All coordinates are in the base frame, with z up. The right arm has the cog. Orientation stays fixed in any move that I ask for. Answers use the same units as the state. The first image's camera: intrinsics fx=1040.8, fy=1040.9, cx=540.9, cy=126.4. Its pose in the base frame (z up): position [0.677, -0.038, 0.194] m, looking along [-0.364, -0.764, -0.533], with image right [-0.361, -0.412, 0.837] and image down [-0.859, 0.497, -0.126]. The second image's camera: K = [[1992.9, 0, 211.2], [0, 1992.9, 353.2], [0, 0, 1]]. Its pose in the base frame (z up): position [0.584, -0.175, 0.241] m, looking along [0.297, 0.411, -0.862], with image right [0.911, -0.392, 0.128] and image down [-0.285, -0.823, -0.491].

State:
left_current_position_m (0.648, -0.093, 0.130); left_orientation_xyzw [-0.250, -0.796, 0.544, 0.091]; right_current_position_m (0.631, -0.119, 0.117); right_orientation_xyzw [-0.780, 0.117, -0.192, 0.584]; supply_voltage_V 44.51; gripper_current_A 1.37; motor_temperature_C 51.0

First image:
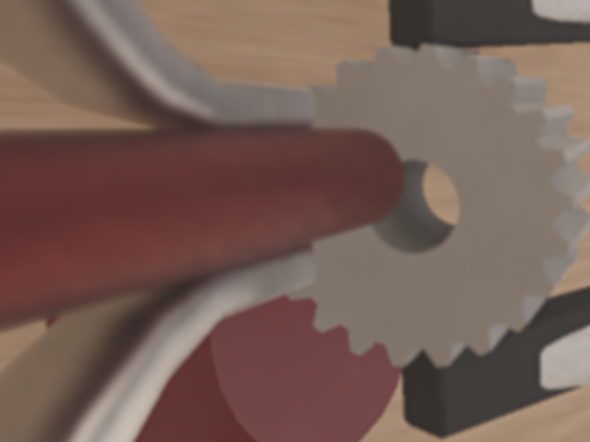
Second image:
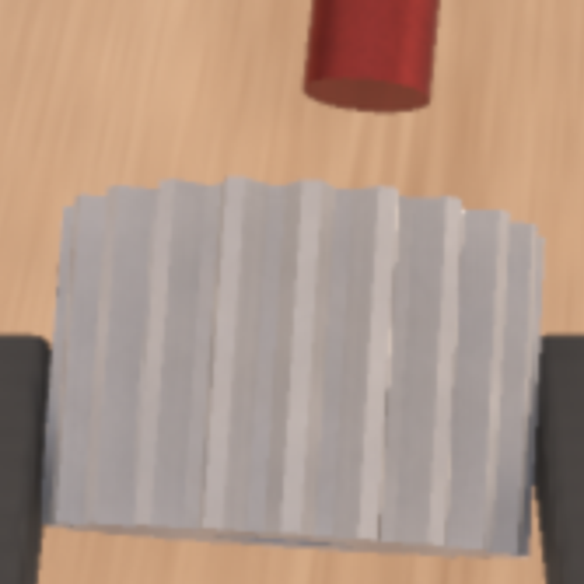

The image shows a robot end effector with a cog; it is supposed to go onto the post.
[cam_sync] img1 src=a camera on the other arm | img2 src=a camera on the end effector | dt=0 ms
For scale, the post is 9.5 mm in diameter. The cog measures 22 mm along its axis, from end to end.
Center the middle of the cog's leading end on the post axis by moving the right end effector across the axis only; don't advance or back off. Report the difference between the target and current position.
(0.004, -0.001, -0.002)
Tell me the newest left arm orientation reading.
[-0.250, -0.796, 0.544, 0.091]
